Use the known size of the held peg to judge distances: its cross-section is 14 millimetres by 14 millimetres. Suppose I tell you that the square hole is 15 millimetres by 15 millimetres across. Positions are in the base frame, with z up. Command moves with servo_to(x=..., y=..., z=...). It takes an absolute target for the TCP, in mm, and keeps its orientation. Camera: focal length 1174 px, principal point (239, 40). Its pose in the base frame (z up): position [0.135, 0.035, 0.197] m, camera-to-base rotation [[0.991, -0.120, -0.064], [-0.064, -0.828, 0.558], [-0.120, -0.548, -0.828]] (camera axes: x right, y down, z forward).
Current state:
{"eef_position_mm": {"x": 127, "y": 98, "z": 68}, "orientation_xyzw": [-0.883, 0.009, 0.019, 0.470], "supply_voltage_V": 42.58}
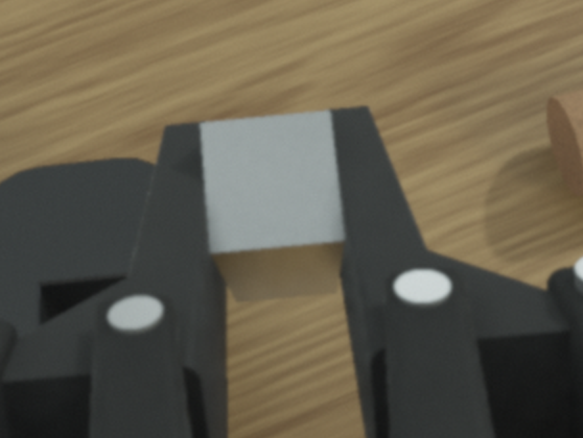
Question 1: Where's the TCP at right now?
{"x": 127, "y": 98, "z": 68}
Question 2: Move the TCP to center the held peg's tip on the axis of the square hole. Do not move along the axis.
servo_to(x=97, y=94, z=68)
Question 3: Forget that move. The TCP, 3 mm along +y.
servo_to(x=127, y=101, z=68)
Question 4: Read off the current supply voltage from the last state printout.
42.58 V
